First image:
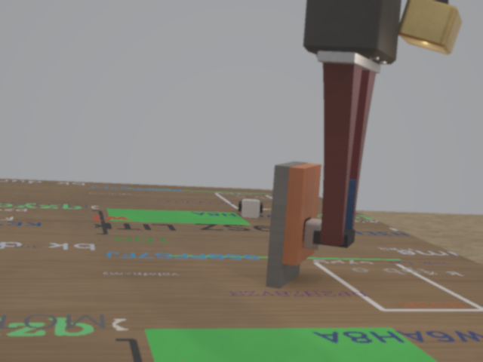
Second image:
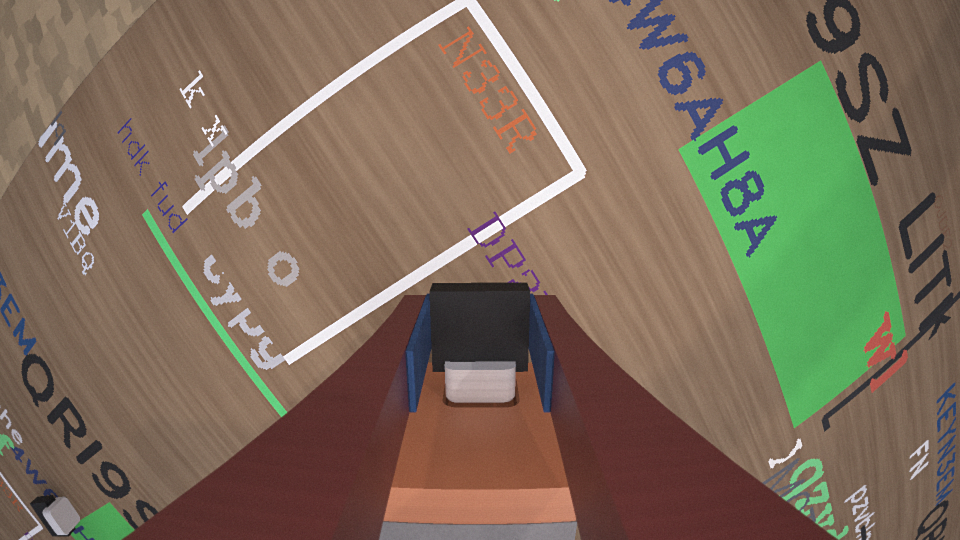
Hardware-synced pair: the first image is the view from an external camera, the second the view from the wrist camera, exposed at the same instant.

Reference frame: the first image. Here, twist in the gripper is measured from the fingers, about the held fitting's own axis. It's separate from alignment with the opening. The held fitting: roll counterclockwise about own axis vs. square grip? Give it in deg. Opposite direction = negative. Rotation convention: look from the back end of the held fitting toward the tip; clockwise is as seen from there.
0
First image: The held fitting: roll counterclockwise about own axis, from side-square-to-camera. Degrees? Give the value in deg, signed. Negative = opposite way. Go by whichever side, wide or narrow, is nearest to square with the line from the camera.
10
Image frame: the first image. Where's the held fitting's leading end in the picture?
[307, 233]
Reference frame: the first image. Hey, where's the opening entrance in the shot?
[306, 233]
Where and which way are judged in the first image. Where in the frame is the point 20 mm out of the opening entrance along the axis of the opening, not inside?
[337, 237]
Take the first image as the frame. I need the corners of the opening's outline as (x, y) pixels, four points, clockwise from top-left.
[304, 220], [311, 217], [309, 245], [301, 249]
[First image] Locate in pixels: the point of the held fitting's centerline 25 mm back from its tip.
[346, 238]
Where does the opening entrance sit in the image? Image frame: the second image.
[481, 389]
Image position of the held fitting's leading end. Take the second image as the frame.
[480, 387]
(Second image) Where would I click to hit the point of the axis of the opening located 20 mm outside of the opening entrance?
[481, 320]
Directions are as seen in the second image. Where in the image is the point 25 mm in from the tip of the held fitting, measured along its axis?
[479, 299]
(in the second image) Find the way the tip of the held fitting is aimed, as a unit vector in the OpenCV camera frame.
[0.00, 0.97, 0.23]
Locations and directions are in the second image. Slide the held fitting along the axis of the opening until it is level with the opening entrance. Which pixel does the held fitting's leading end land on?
[480, 389]
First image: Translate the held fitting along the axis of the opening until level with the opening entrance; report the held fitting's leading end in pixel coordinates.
[306, 233]
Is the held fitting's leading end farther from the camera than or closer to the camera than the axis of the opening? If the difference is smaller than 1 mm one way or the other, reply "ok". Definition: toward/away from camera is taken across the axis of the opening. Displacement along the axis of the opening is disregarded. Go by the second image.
ok
